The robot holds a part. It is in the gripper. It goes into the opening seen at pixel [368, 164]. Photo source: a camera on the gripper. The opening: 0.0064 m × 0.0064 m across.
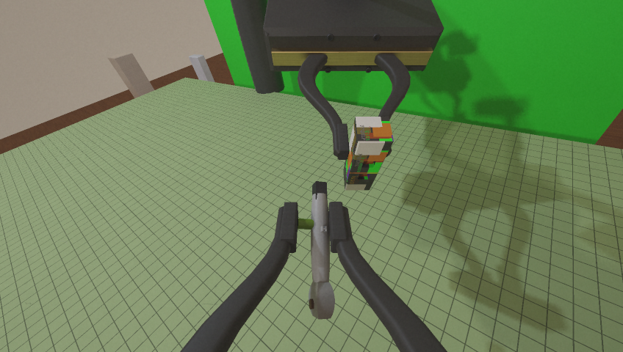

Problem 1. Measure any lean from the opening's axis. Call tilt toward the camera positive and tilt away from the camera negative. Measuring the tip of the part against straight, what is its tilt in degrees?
+7°
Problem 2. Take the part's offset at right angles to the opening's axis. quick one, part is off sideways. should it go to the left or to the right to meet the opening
to the right
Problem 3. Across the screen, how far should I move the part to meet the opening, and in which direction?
26 mm to the right
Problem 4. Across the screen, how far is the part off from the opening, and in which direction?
26 mm to the left
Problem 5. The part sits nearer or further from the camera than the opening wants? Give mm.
Nearer, 11 mm.
